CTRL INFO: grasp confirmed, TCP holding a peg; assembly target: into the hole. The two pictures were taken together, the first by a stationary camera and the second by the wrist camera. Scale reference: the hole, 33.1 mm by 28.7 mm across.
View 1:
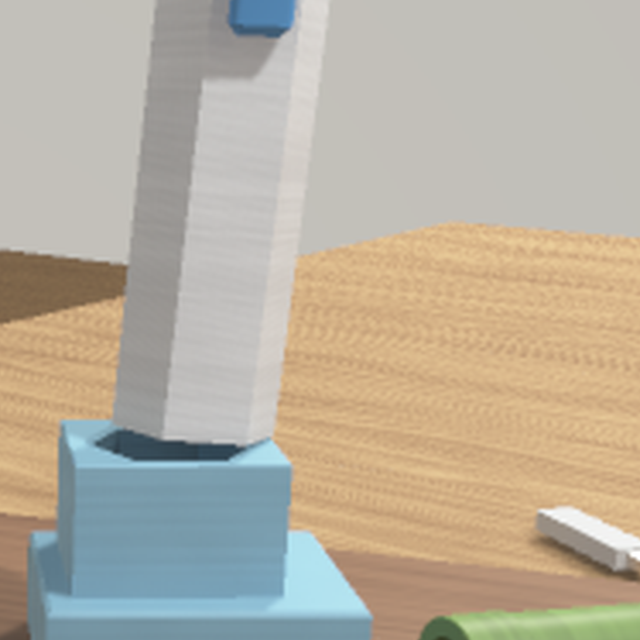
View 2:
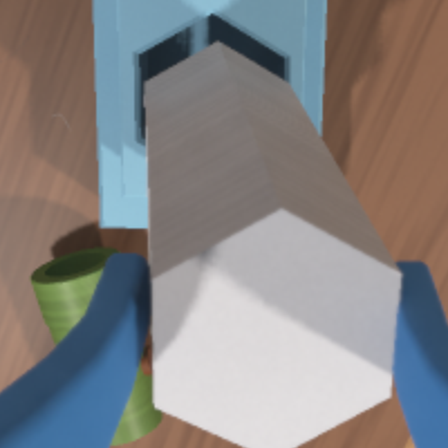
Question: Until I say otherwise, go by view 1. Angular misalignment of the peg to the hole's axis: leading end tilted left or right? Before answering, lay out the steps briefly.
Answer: Leading end at (192, 429)
50 mm back along its center line: (221, 176)
If it were straight, that would be at (205, 177)
The difference has a component of 16.9 px right
At about 5.29 px/mm, that's 16.9 / 5.29 = 3.2 mm
Its back end leans asin(3.2 / 50) = 4° that way, so its leading end points left
Final answer: left
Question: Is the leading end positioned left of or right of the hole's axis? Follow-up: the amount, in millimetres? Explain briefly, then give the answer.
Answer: Leading end at (192, 429), hole at (169, 440)
Gap along the axis ≈ 1.9 mm
Pushed straight in, it lands at (191, 439)
Its miss has a component of 21.8 px right
Scale that way ≈ 5.05 px/mm
Offset = 21.8 / 5.05 = 4.3 mm
Final answer: 4.3 mm right
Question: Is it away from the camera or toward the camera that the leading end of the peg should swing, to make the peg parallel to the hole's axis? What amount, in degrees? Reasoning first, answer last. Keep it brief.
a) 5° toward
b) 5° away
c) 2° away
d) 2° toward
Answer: If it were straight, the peg would be seen about 76° from end-on
It's seen about 81° from end-on
Its back end leans 81 - 76 = 5° away from the camera, so its leading end points toward the camera
Final answer: b
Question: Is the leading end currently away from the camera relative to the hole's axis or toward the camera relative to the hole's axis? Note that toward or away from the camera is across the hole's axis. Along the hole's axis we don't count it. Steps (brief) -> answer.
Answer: Leading end at (192, 429), hole at (169, 440)
Gap along the axis ≈ 1.9 mm
Pushed straight in, it lands at (191, 439)
Its miss has a component of 2.3 px away from the camera
Scale that way ≈ 1.27 px/mm
Offset = 2.3 / 1.27 = 1.8 mm
Final answer: away
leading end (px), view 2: (217, 123)
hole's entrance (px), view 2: (212, 98)
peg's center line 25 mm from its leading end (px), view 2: (227, 162)
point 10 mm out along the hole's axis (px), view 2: (211, 107)
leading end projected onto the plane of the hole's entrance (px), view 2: (217, 121)
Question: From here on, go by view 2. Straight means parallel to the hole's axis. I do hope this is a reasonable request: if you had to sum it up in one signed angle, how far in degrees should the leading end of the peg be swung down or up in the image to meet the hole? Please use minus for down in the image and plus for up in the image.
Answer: -5°
